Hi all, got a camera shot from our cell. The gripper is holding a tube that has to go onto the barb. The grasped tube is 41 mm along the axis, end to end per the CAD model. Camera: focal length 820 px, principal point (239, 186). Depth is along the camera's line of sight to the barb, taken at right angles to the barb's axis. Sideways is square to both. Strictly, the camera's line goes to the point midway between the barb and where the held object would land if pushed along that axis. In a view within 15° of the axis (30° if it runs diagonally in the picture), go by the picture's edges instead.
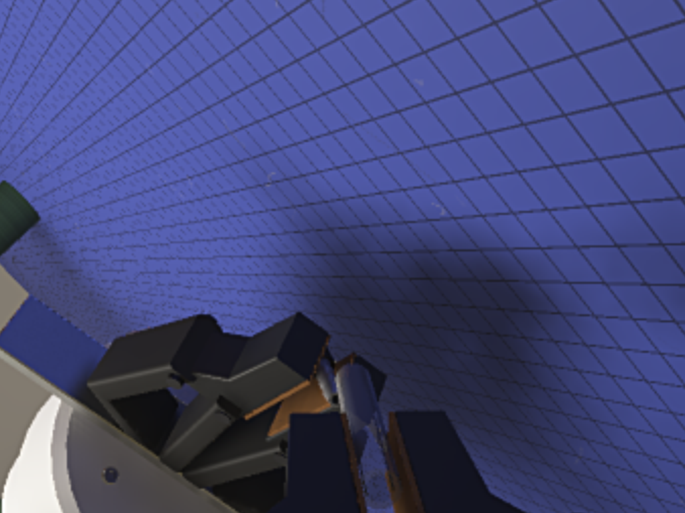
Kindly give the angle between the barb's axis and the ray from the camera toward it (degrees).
22
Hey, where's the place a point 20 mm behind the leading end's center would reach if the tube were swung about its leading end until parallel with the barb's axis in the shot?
(372, 415)
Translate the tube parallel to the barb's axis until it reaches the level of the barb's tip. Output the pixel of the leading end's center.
(350, 374)
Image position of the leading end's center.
(352, 379)
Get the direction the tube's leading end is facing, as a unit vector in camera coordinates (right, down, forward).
[0.03, -0.19, 0.98]
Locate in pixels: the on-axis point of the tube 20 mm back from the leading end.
(363, 424)
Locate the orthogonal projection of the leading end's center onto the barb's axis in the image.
(338, 404)
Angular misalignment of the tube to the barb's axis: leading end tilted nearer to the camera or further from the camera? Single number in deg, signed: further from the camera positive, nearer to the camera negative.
-3
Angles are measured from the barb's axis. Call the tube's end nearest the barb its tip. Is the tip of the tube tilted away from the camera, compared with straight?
No
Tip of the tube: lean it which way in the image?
Left
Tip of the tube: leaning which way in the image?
Right
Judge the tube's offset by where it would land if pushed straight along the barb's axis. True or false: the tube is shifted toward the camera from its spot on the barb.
True
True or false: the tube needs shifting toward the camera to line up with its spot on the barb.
False
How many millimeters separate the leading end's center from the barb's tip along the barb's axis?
3 mm
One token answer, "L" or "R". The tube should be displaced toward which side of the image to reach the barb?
L
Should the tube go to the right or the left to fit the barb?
It should go to the left.
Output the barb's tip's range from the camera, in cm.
18.1 cm
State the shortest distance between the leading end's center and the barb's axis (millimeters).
6
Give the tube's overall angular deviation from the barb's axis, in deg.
7
